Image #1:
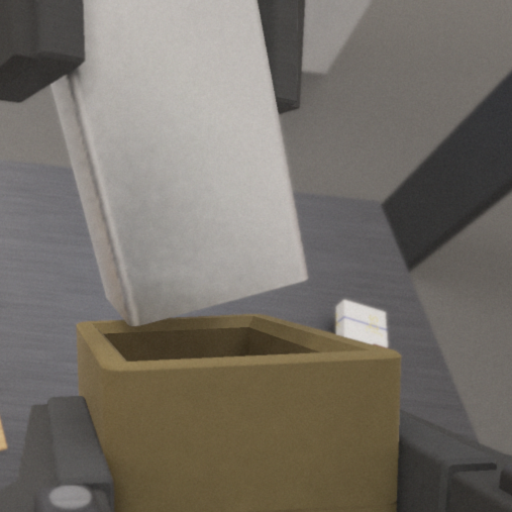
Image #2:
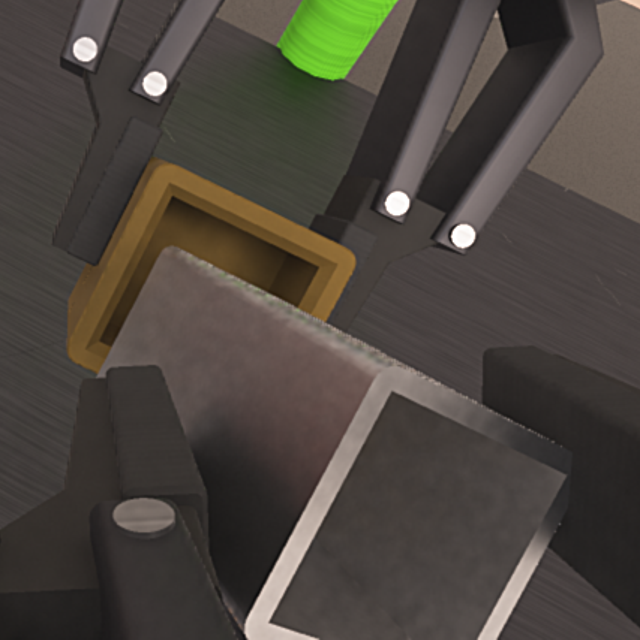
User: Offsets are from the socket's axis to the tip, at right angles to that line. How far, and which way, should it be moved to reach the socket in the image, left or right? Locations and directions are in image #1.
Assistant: 2 mm right
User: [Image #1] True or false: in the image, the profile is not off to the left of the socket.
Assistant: False
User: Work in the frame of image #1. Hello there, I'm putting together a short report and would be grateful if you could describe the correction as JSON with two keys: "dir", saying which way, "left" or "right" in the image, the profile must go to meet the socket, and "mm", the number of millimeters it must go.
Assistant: {"dir": "right", "mm": 2}
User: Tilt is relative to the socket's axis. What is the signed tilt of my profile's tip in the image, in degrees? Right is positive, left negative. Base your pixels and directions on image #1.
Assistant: 11°
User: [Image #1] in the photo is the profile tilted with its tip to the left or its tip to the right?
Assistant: right
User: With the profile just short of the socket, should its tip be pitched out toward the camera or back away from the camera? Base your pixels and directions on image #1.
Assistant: Out toward the camera
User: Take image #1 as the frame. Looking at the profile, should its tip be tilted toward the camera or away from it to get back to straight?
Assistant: toward
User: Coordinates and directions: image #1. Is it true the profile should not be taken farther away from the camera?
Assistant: Yes
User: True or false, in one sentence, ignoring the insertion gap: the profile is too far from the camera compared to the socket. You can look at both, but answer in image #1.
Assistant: True, it is too far from the camera.
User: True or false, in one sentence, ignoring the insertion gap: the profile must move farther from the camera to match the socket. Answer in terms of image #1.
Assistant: False, it must not move farther from the camera.
